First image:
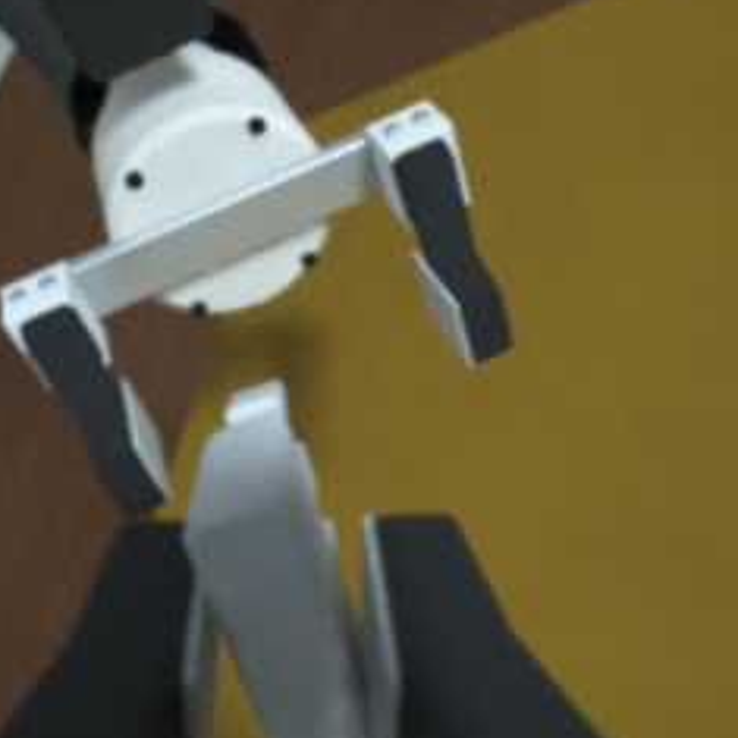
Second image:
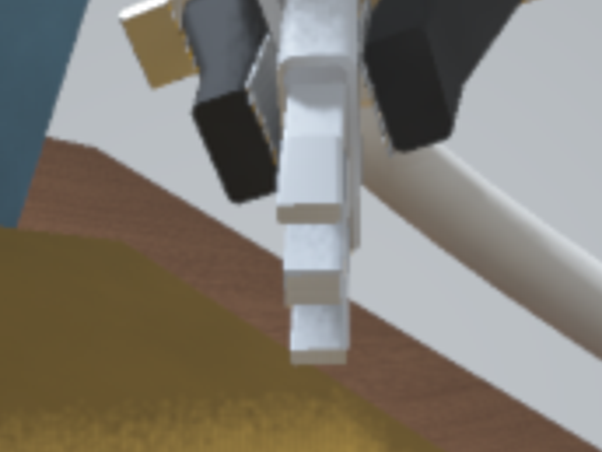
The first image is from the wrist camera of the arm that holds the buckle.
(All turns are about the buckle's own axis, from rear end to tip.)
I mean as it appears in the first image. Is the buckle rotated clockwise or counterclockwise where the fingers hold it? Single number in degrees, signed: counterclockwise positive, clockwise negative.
18
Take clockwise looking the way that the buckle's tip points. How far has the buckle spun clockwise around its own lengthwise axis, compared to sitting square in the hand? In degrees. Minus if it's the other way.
-18
